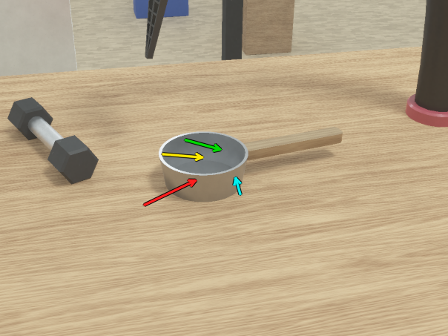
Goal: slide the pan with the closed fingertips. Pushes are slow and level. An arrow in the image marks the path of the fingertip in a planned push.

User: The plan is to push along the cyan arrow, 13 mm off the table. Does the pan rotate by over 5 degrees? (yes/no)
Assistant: yes
